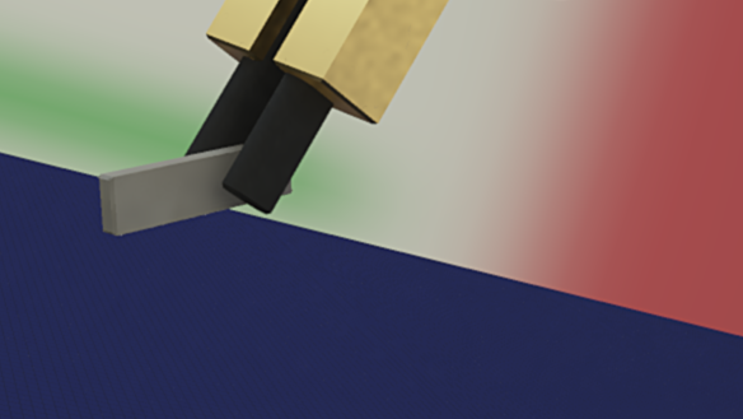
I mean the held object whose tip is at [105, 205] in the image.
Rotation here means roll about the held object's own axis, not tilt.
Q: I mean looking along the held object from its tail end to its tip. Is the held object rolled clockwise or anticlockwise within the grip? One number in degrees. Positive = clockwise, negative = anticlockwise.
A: 11
